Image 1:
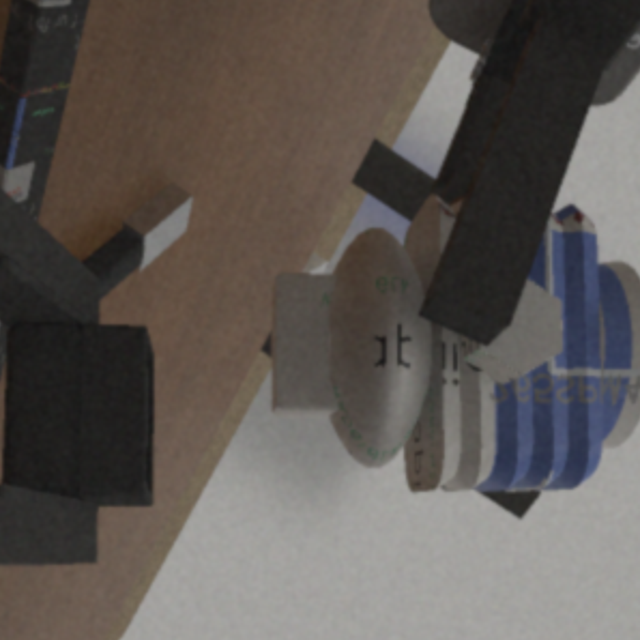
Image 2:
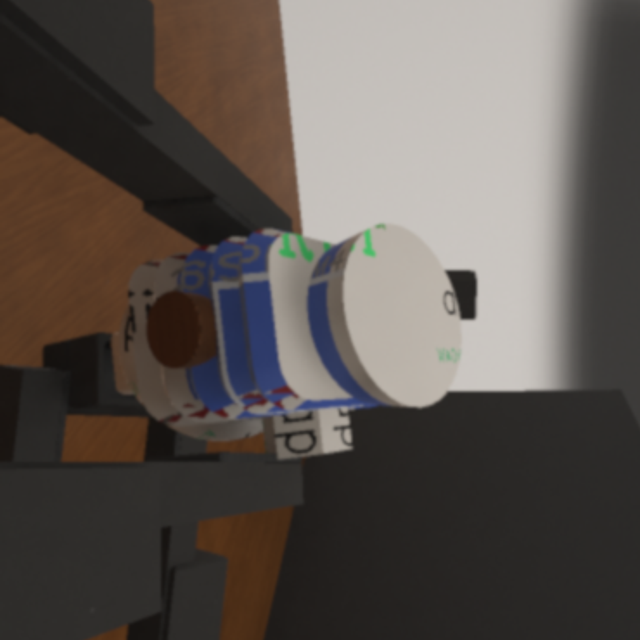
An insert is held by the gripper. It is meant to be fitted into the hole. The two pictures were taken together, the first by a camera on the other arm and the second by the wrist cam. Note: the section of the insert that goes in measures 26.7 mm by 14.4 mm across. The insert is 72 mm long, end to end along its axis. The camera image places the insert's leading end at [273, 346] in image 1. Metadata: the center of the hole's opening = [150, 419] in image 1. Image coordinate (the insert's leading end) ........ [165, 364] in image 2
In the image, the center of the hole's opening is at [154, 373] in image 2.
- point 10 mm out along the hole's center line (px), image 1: [204, 419]
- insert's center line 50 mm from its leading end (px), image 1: [513, 353]
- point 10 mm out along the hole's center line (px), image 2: [179, 368]
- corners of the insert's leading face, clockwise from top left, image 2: [110, 334], [206, 338], [212, 389], [116, 393]
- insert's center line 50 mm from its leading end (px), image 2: [325, 332]
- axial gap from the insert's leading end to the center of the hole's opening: 23 mm
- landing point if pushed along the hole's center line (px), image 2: [102, 376]
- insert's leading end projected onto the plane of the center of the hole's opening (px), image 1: [150, 343]
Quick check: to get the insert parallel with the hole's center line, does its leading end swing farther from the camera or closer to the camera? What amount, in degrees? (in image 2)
0.0°
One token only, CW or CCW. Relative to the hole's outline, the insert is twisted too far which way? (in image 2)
CCW
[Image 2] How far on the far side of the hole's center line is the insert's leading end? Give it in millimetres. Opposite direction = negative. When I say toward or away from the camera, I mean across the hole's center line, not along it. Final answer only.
-14
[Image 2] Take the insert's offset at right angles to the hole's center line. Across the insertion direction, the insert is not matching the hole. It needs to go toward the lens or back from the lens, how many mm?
Back from the lens, 14 mm.
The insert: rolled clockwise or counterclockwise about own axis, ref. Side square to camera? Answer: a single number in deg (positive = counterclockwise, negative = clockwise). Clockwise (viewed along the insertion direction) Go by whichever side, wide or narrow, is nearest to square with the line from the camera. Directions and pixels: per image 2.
-10.4
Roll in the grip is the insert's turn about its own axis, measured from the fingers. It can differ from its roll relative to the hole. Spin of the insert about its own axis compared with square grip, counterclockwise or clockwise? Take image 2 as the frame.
counterclockwise
